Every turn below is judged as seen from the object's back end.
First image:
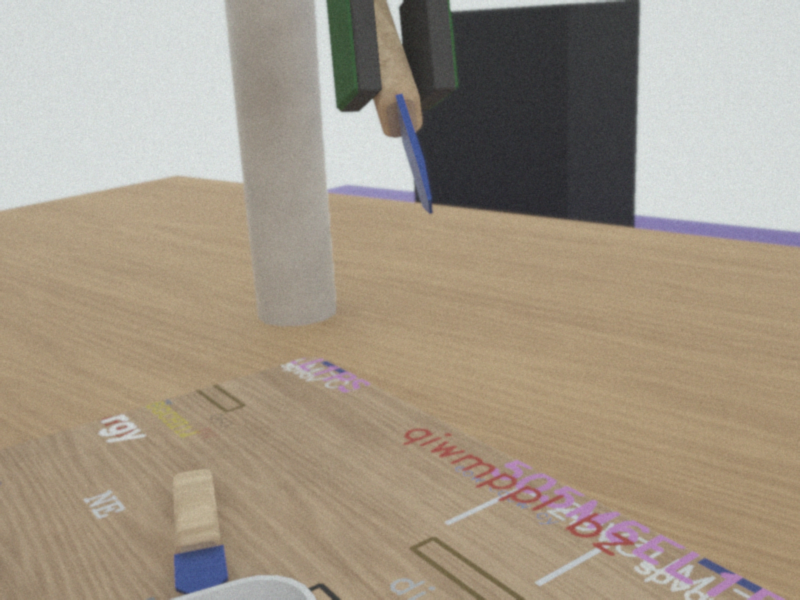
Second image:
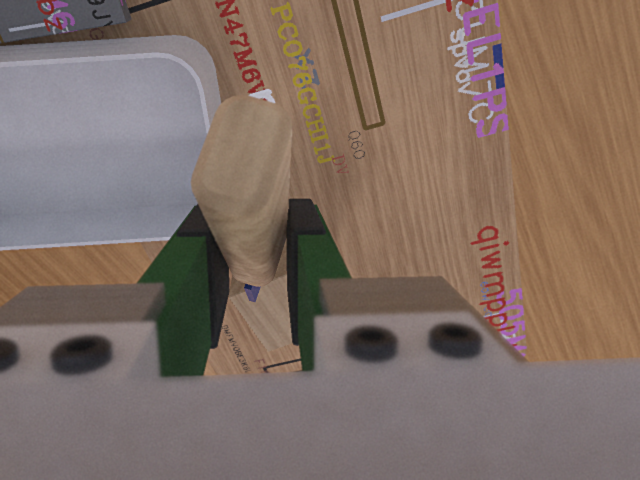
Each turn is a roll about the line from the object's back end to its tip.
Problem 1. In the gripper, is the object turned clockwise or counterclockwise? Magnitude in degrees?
18° clockwise
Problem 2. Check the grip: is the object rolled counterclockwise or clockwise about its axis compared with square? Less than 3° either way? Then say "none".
Clockwise
